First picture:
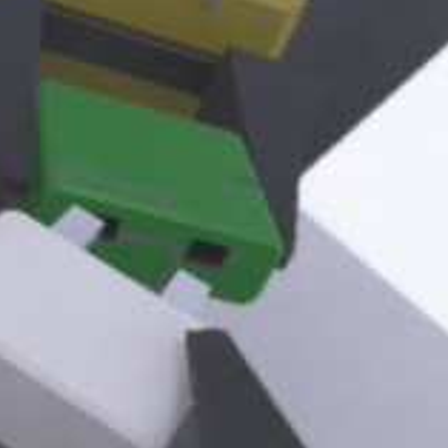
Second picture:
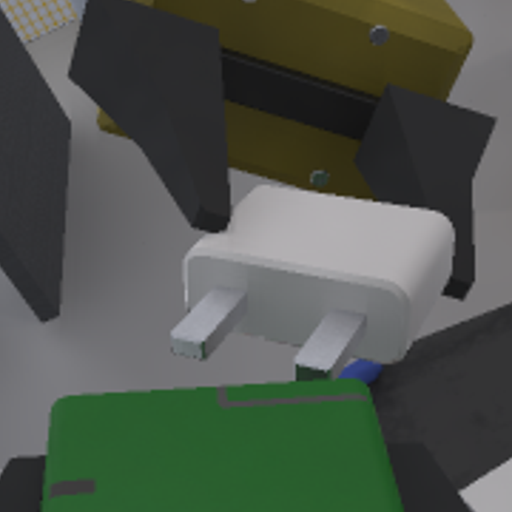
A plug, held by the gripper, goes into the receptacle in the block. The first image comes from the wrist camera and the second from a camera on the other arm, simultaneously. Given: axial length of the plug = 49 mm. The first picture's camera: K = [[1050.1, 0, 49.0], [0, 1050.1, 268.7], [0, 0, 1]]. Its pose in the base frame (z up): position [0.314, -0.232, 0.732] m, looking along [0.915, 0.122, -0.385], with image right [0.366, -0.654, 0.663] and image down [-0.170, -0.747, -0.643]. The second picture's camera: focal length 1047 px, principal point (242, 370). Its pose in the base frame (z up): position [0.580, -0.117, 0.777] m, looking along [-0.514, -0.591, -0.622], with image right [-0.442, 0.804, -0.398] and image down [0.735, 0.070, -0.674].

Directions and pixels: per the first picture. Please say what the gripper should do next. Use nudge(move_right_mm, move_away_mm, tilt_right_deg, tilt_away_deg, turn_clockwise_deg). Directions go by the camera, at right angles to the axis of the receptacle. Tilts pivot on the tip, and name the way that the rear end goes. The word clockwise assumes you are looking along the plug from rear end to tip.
nudge(3.0, 5.0, 26, 13, -2)

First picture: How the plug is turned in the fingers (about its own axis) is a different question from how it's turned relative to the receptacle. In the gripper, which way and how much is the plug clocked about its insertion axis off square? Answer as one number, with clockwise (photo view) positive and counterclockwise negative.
23°
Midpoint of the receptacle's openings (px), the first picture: (153, 240)
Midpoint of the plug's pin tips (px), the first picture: (138, 252)
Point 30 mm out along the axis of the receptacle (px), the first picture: (175, 345)
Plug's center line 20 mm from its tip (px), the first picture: (93, 307)
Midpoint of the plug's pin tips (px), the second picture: (247, 361)
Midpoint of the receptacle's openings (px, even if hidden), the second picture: (220, 414)
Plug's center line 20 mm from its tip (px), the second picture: (293, 303)
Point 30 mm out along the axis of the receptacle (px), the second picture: (209, 306)
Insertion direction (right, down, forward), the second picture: [0.08, 0.61, -0.79]
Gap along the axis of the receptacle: 10 mm
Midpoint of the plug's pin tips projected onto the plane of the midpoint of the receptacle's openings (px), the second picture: (253, 398)
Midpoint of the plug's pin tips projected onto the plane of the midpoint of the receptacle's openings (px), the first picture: (132, 222)
